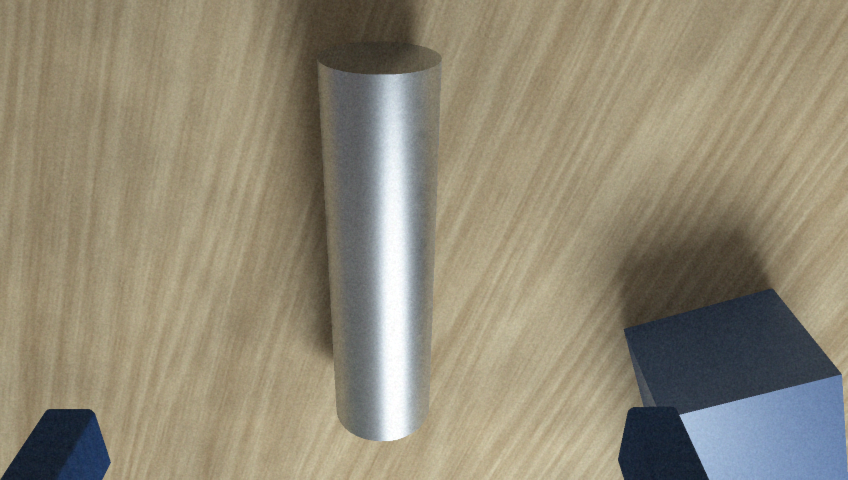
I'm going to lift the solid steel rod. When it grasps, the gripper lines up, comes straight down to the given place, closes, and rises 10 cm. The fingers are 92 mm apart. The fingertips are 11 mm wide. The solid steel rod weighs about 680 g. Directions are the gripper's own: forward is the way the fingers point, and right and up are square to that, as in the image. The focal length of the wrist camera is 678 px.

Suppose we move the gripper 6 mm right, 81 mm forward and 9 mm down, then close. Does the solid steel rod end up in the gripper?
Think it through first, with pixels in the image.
Open fingertips: [245, 248] and [565, 247]
Their height above the table: 16 mm
Way in: clear.
The fingers overlap it by 15 mm from their tips.
Width at the pads: 30 mm
Once gripped, the pads press on it head-on.
Weight: about 680 g
Center of mass: [381, 257], 3 mm horizontally from the middle of where it's gripped
The pads can hold that.
Answer: Yes

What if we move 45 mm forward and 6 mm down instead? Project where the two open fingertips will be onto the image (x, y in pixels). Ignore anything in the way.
[185, 314] and [569, 313]
